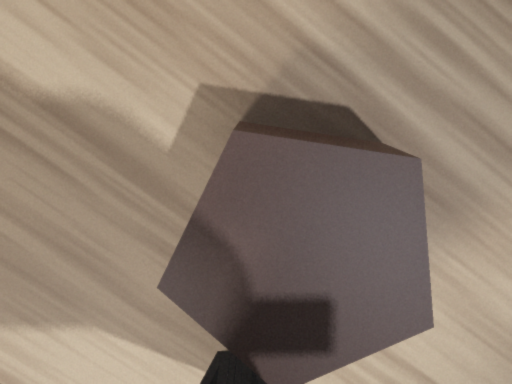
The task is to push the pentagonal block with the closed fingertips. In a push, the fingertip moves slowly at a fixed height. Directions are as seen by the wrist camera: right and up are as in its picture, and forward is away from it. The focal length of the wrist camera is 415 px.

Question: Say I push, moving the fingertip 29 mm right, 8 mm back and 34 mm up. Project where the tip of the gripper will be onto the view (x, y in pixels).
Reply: [324, 278]

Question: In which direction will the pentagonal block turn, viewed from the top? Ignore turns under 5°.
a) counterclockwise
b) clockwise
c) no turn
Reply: a
